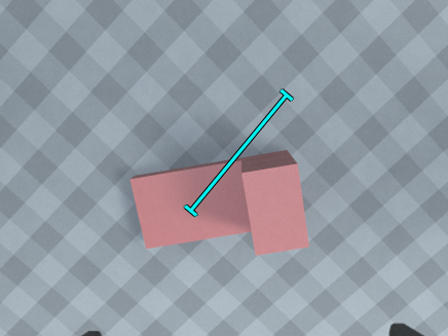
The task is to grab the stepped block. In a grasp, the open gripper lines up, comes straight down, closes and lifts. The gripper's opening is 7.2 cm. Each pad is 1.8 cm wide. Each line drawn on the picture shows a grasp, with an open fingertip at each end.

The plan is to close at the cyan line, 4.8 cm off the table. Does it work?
No
